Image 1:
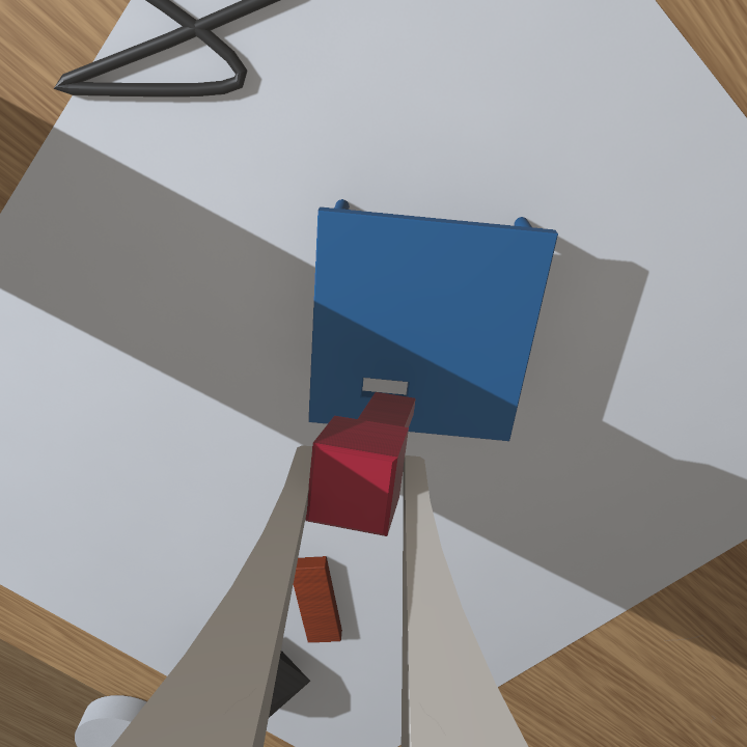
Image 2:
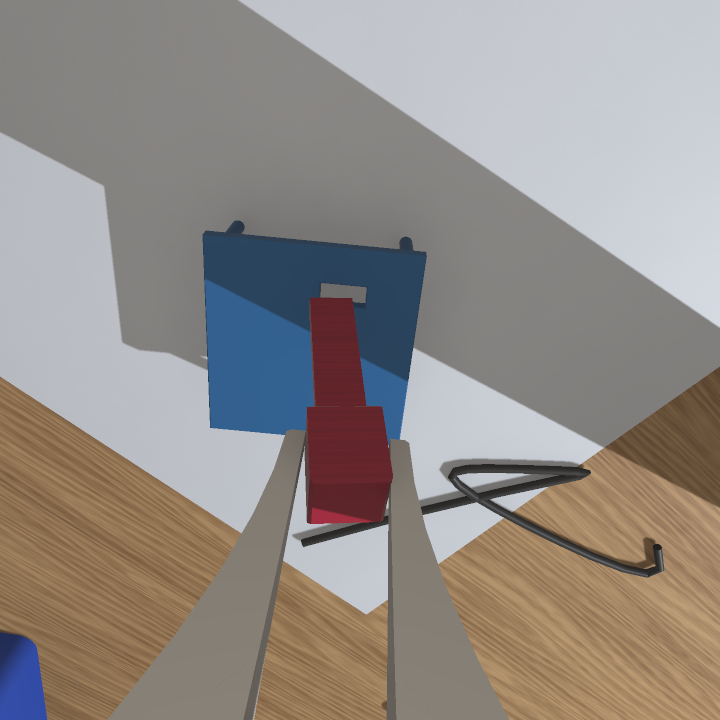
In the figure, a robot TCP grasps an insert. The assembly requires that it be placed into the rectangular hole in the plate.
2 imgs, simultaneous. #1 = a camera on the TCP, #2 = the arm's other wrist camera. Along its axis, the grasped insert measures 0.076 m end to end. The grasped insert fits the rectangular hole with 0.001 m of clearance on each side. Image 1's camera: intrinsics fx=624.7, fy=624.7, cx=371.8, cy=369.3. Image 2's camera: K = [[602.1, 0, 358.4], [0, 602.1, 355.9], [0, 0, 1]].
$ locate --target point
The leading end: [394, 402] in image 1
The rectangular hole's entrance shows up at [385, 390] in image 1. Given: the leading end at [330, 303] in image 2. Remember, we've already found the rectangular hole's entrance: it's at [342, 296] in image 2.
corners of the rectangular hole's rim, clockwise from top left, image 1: [363, 378], [408, 382], [406, 401], [361, 397]
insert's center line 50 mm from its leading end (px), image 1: [369, 452]
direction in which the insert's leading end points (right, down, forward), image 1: [0.17, -0.21, 0.96]
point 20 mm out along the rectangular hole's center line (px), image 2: [338, 320]
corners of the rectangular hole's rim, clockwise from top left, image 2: [320, 283], [366, 287], [364, 308], [319, 304]
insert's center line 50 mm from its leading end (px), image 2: [341, 419]
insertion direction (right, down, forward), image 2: [0.04, -0.48, 0.88]
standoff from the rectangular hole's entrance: 7.6 mm
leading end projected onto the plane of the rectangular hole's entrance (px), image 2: [332, 294]
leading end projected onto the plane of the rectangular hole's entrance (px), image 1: [394, 391]
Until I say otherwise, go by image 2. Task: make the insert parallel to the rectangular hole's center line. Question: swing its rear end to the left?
yes
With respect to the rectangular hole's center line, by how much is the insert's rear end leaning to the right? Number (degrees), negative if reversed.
10
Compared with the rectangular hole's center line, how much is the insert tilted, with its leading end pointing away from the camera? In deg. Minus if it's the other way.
-14
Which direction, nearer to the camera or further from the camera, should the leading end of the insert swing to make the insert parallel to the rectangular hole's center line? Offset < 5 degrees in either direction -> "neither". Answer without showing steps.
further
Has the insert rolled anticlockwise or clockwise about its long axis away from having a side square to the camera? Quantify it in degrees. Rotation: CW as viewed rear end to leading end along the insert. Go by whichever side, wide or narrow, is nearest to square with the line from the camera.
clockwise, 7 degrees
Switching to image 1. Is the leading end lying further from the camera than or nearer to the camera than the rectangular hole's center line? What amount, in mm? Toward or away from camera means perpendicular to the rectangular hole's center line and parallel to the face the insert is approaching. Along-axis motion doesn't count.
further, 0.5 mm
